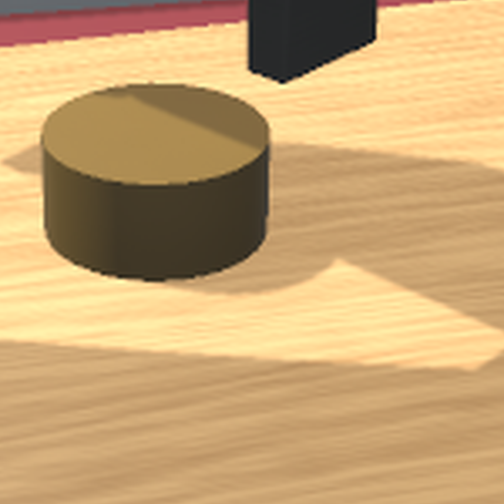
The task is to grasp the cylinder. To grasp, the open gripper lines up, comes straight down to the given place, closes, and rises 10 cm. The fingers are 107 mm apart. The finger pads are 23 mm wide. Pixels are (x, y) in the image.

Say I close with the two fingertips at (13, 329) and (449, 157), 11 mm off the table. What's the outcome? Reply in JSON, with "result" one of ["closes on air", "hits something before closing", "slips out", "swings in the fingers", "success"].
{"result": "slips out"}
